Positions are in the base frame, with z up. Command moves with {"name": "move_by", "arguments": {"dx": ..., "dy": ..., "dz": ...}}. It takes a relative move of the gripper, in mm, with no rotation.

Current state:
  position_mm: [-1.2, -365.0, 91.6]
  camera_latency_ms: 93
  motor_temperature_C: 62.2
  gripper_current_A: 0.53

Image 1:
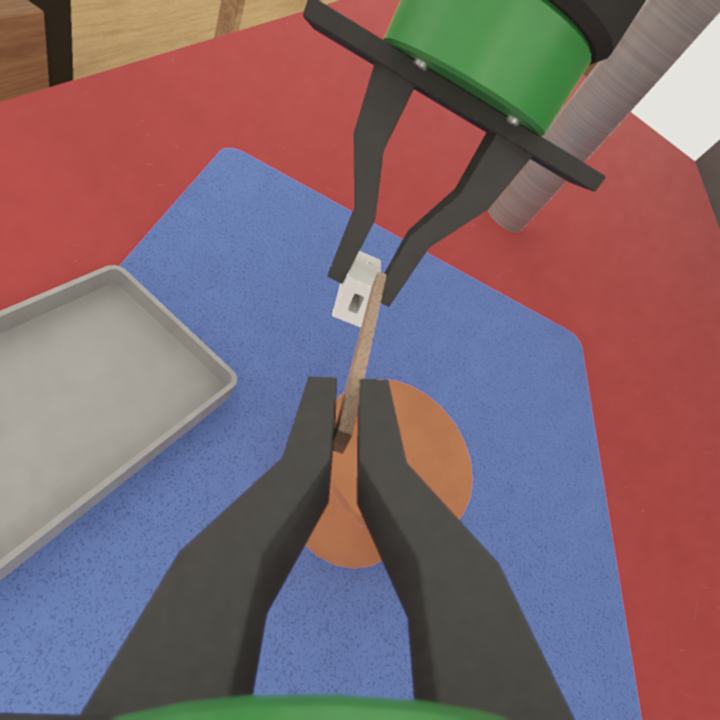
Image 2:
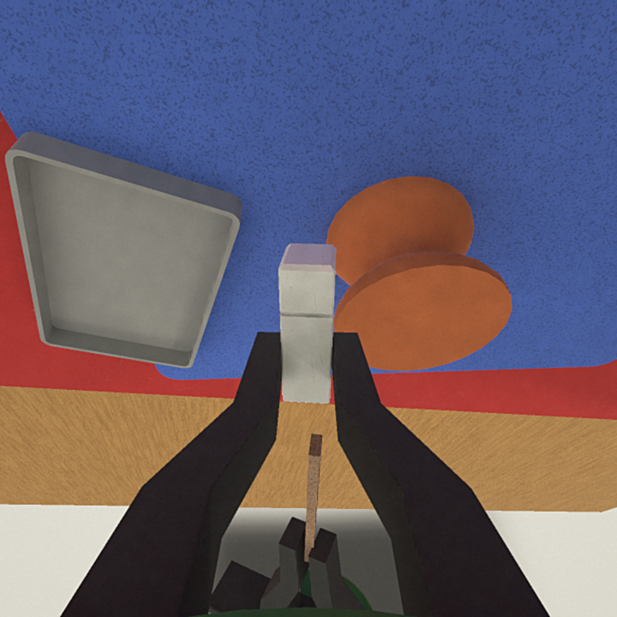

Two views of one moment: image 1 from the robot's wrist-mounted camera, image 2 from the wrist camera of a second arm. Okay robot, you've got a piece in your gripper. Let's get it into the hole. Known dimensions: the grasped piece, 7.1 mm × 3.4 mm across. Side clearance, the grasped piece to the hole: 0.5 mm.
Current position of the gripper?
[-1.2, -365.0, 91.6]

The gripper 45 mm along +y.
{"name": "move_by", "arguments": {"dx": 0.0, "dy": 45.0, "dz": 0.0}}
